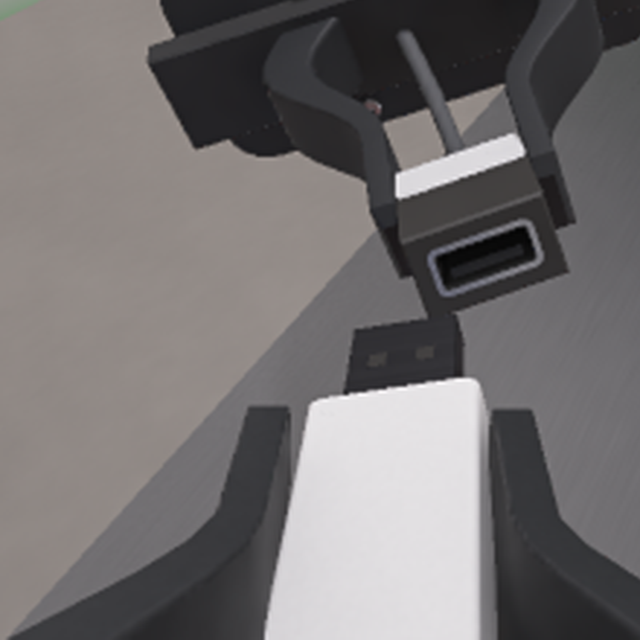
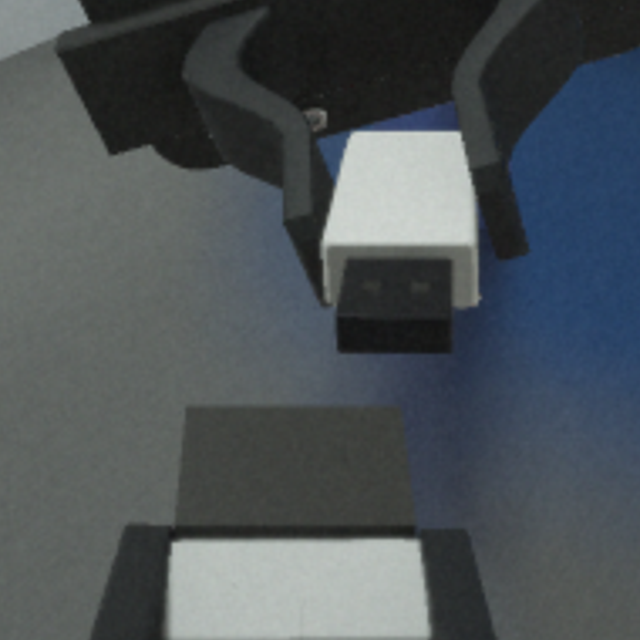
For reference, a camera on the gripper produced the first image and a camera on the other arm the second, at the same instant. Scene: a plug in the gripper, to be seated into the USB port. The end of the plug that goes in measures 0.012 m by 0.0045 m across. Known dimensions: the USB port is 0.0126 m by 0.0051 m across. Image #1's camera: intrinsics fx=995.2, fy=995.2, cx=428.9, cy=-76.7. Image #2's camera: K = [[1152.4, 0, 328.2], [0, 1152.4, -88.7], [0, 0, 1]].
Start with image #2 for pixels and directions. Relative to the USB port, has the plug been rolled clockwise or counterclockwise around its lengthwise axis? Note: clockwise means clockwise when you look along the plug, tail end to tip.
clockwise
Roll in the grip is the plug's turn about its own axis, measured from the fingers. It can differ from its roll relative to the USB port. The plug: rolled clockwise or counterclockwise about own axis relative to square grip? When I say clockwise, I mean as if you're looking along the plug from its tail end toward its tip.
counterclockwise
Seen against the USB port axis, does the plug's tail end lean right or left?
right
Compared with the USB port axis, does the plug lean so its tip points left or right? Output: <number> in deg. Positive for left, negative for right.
8
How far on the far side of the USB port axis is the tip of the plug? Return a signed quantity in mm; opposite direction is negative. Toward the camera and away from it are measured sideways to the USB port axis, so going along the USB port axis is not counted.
-0.2
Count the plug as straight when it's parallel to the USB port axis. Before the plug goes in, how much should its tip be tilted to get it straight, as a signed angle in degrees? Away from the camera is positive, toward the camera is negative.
+9°
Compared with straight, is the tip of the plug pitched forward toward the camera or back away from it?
The tip is pitched forward toward the camera.
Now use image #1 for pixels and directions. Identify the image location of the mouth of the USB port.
[485, 257]
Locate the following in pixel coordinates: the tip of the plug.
[409, 336]
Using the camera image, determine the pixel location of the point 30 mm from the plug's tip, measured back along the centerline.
[386, 585]
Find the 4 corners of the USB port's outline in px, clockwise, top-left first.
[432, 256], [526, 223], [538, 259], [445, 292]
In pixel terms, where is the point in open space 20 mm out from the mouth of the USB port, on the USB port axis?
[507, 343]
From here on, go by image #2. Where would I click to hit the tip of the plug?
[393, 335]
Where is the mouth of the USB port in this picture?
[292, 452]
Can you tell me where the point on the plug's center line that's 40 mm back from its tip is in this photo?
[411, 169]
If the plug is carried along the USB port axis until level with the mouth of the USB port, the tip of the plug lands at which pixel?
[407, 441]
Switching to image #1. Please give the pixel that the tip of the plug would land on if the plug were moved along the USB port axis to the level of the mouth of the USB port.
[404, 276]
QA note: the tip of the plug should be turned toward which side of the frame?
Left
